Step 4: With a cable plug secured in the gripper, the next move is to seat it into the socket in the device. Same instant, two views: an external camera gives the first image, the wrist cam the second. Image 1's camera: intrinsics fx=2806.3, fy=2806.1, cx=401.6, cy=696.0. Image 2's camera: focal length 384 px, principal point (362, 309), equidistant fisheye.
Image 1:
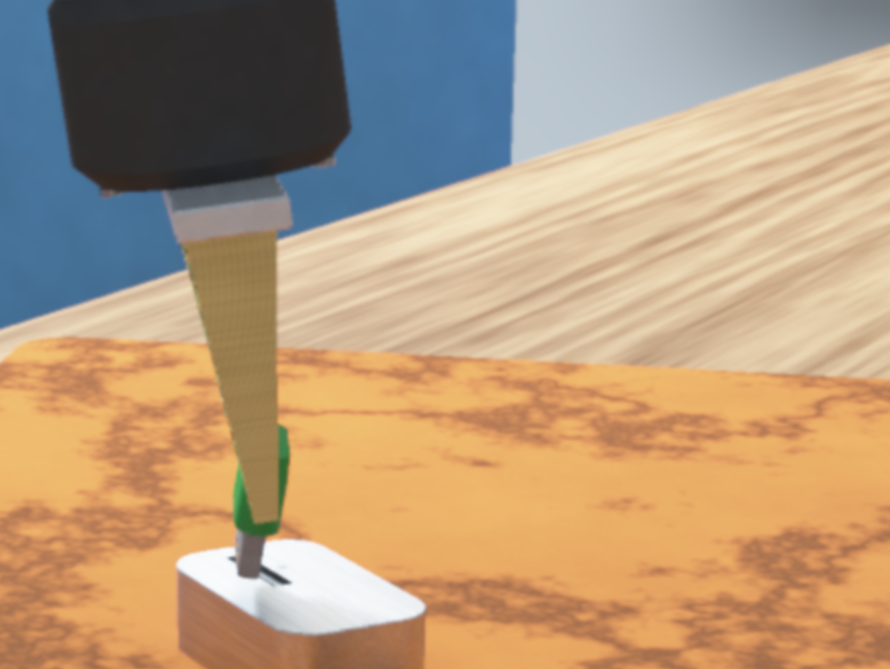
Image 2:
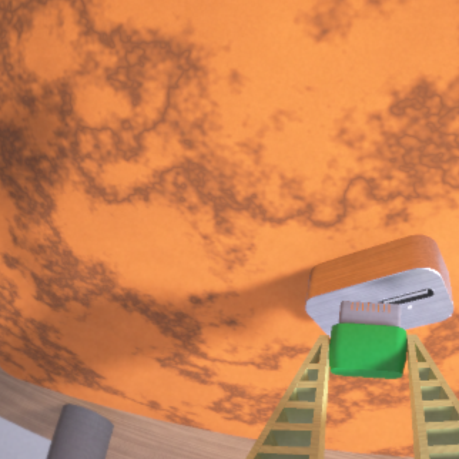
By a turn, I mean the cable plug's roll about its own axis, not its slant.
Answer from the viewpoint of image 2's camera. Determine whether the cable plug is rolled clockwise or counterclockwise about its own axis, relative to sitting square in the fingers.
Clockwise

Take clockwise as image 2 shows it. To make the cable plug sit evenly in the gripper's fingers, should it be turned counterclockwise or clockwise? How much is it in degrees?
2° counterclockwise

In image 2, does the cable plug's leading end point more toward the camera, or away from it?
Away
